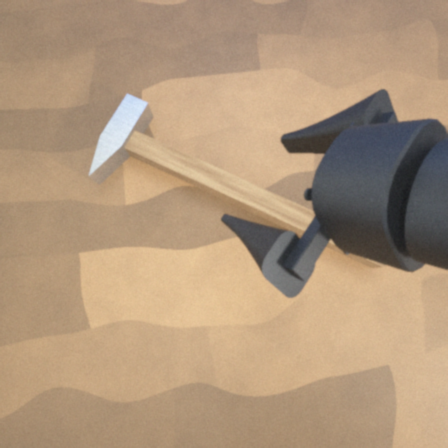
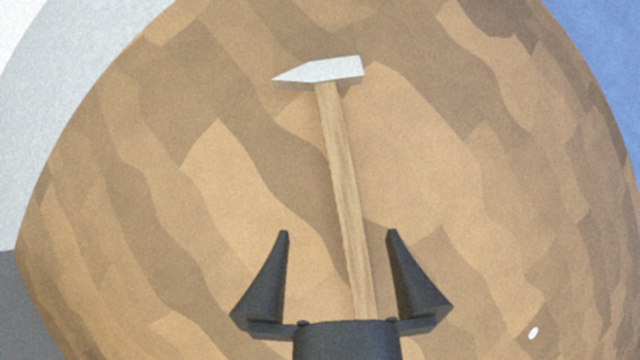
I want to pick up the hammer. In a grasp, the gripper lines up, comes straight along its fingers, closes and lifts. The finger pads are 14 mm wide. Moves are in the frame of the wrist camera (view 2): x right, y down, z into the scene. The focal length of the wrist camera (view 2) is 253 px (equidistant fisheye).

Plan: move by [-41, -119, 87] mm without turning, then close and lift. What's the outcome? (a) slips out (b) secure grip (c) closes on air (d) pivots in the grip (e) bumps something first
e

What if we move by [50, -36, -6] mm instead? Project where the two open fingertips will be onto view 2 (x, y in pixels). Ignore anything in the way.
[377, 175] and [464, 175]

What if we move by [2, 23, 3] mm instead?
[294, 270] and [387, 268]

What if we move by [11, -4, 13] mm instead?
[308, 225] and [396, 224]

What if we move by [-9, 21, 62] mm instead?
[287, 243] and [356, 243]

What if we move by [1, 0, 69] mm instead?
[300, 218] and [367, 218]

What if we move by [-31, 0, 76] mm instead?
[265, 216] and [329, 217]

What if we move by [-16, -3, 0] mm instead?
[262, 231] and [360, 231]

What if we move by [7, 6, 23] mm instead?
[303, 237] and [387, 235]
